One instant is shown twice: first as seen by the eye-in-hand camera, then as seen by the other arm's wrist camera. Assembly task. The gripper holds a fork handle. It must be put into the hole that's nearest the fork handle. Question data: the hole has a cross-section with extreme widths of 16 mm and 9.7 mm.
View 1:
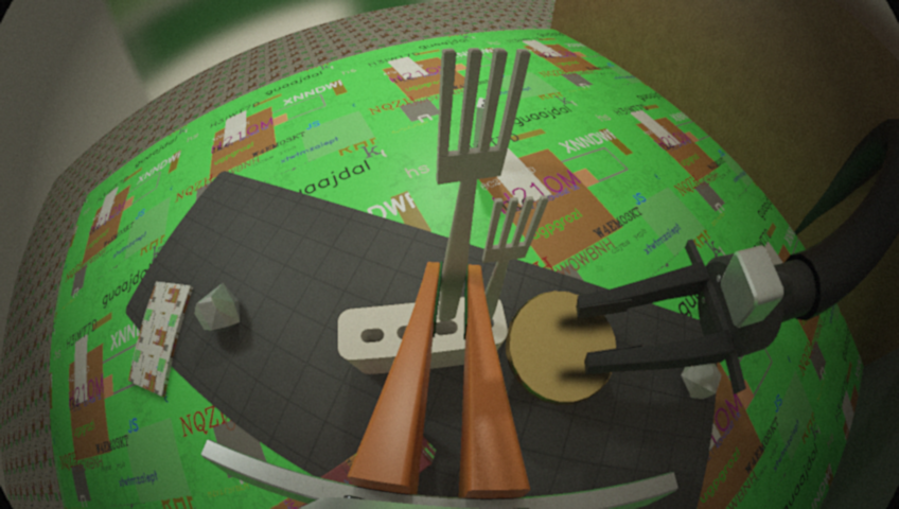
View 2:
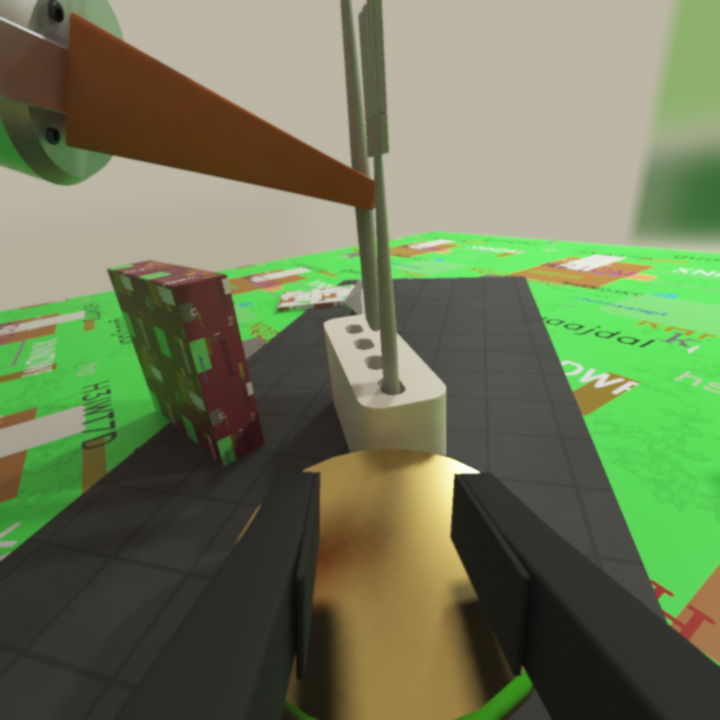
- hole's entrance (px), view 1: (445, 327)
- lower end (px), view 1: (446, 318)
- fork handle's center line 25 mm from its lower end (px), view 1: (449, 303)
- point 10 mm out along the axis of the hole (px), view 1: (445, 322)
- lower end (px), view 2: (374, 328)
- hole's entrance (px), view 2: (375, 362)
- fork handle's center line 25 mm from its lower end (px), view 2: (369, 272)
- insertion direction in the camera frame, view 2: [0.08, 0.90, 0.42]
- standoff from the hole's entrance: 16.4 mm
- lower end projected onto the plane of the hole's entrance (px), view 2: (376, 362)
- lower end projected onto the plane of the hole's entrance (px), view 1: (446, 327)
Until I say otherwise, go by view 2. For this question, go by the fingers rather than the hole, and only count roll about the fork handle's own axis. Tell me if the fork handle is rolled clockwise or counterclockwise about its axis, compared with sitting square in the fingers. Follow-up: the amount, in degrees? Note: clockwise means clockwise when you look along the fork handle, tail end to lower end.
19 degrees counterclockwise
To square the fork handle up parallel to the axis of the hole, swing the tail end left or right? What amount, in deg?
1 degree right
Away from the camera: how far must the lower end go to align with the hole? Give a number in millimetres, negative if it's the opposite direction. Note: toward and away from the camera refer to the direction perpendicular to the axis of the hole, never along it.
0.4
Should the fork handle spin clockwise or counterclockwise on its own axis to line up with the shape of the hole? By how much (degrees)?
7 degrees clockwise
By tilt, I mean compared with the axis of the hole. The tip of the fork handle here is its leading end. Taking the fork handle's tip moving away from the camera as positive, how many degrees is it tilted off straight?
2°
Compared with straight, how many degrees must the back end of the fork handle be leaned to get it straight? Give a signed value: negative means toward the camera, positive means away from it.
+2°
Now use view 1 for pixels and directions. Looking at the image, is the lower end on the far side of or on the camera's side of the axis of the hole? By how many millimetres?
0.4 mm to the far side
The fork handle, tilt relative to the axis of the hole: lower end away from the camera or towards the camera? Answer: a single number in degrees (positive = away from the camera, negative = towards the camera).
1
